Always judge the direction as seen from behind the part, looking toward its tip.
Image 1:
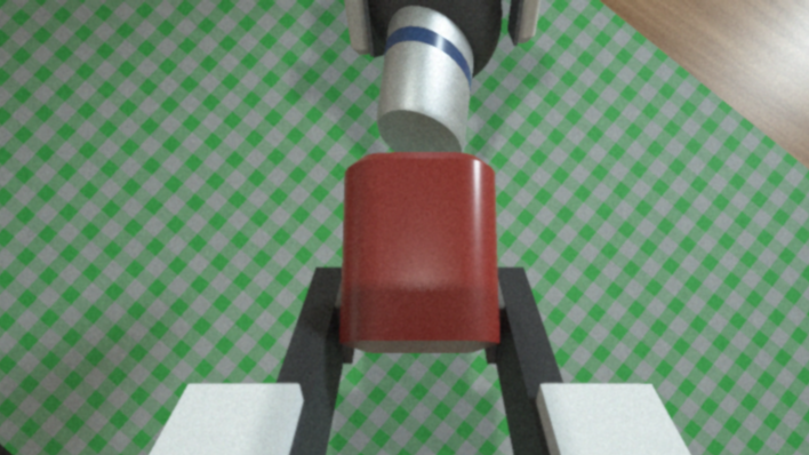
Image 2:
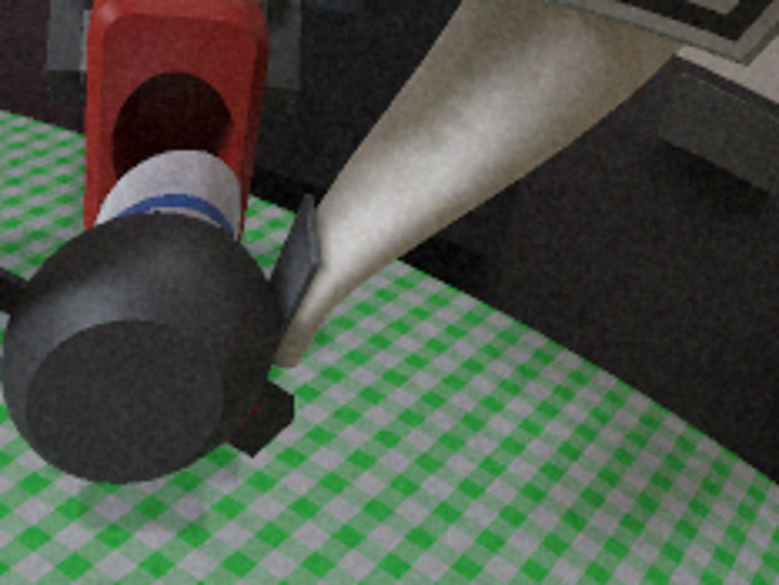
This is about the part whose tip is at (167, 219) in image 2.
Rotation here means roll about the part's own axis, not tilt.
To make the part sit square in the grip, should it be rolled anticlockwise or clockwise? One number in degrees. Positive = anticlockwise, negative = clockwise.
27

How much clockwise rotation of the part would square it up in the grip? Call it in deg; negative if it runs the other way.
-27
